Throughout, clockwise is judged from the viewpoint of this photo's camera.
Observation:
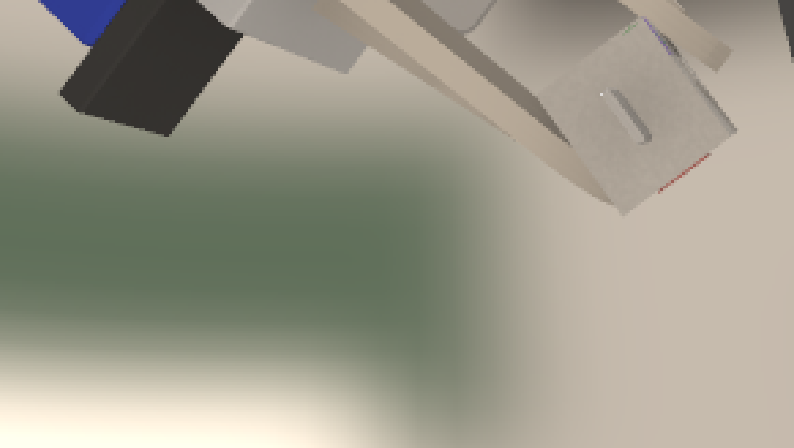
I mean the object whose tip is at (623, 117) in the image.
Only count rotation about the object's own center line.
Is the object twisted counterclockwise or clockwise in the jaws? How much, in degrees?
17° clockwise
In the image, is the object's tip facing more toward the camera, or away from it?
toward
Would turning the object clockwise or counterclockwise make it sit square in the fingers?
counterclockwise
